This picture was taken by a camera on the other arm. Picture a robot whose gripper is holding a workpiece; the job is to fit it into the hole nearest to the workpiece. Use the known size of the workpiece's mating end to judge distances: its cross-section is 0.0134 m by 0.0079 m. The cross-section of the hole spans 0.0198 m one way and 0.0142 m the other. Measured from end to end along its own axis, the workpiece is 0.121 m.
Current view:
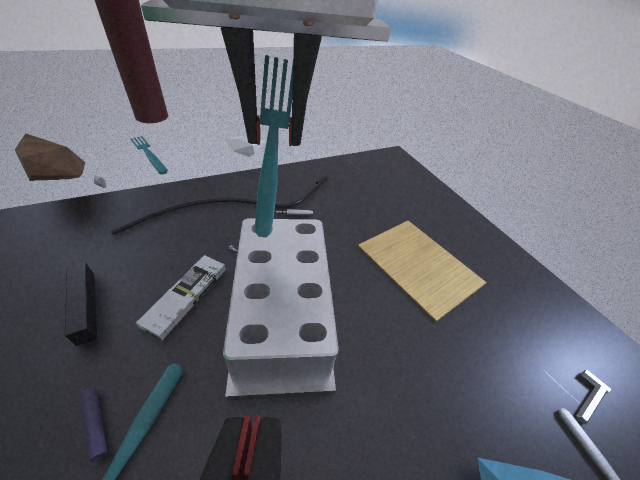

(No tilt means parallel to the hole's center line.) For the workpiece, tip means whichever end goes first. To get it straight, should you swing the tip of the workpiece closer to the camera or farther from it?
farther
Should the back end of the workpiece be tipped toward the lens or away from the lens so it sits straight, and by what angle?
Toward the lens, 12.5°
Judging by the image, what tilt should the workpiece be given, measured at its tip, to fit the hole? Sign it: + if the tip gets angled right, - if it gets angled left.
8.1°
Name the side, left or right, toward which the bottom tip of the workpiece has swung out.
left
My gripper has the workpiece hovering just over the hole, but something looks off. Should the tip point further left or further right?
Further right.
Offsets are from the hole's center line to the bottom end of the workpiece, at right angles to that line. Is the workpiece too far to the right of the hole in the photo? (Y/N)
Y
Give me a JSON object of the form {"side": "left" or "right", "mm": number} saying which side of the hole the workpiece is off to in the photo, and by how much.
{"side": "right", "mm": 3}
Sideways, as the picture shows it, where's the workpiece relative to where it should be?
Too far right
